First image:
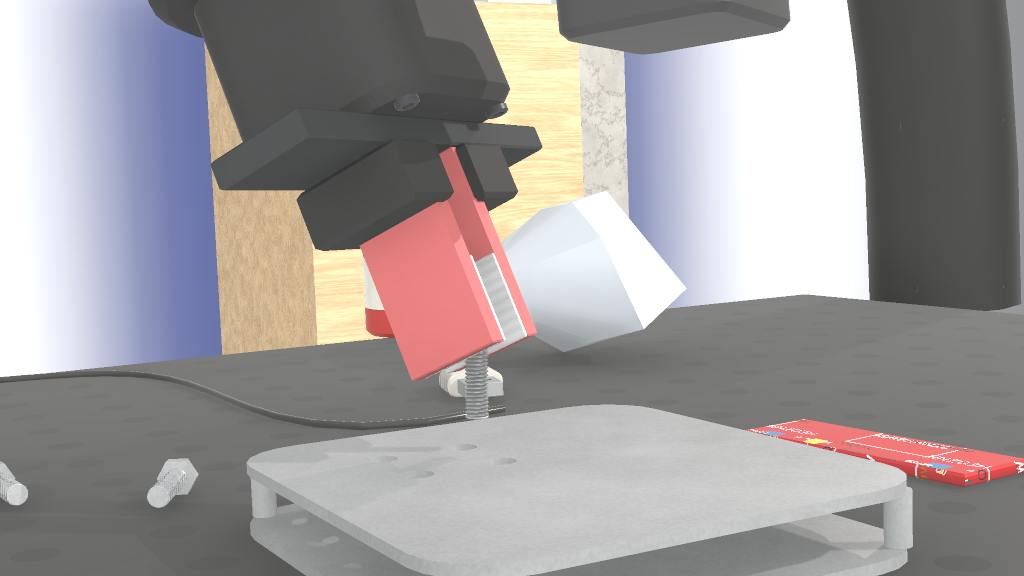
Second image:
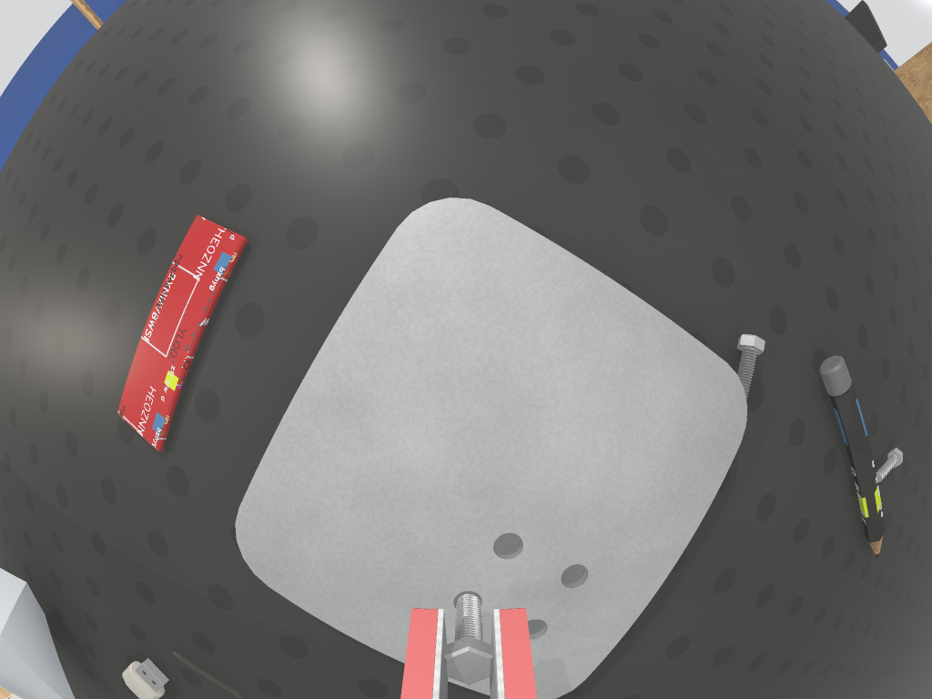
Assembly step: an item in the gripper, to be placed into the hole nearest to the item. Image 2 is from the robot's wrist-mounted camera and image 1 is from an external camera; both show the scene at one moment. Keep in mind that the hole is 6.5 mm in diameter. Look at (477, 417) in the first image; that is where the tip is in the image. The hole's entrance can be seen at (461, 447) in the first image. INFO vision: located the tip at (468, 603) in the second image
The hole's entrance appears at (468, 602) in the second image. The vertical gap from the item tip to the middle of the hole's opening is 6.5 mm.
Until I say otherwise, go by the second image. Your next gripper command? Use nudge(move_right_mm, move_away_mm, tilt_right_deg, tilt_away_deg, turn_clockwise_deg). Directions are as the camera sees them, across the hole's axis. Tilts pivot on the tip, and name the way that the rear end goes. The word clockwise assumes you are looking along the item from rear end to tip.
nudge(-0.2, 4.0, 2, 1, 0)
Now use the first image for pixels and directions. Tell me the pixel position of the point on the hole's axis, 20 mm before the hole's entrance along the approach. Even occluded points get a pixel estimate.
(457, 351)
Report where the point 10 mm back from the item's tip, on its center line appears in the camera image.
(476, 369)
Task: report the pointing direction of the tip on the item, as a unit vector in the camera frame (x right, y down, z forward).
[0.01, 1.00, 0.07]
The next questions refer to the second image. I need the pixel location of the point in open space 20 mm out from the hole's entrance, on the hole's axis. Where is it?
(471, 657)
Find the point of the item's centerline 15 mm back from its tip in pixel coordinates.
(468, 645)
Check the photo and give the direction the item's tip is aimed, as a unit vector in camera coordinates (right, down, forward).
[0.01, 0.10, 1.00]
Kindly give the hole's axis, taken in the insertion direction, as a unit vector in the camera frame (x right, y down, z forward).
[-0.03, 0.08, 1.00]
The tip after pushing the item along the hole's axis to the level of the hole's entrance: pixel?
(467, 587)
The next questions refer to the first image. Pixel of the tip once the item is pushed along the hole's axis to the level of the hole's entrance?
(478, 448)
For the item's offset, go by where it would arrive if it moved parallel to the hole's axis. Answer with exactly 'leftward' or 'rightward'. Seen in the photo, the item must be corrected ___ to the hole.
leftward
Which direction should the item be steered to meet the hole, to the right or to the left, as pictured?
It should be steered to the left.
